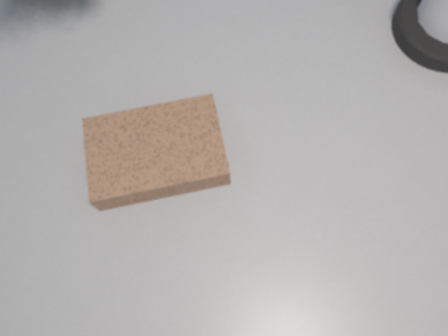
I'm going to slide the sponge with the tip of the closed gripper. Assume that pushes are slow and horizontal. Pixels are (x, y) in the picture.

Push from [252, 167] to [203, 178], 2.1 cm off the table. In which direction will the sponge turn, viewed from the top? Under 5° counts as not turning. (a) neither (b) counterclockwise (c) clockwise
c

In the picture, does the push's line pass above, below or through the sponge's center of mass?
Below it

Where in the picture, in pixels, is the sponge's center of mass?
[156, 151]
